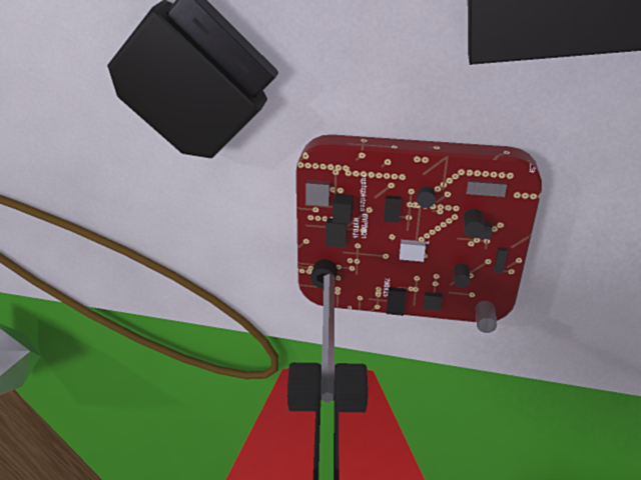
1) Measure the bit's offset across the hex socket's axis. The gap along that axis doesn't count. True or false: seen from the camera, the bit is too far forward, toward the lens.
True

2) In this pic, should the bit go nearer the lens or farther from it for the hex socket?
Farther

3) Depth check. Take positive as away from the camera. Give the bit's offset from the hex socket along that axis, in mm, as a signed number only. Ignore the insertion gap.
-11.4

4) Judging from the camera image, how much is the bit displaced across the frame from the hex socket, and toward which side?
1.8 mm toward the right

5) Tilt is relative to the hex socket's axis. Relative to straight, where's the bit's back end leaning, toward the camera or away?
It's leaning toward the camera.

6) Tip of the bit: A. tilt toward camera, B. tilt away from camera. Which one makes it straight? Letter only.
A

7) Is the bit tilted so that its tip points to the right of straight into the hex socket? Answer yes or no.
no

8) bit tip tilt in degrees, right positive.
-7
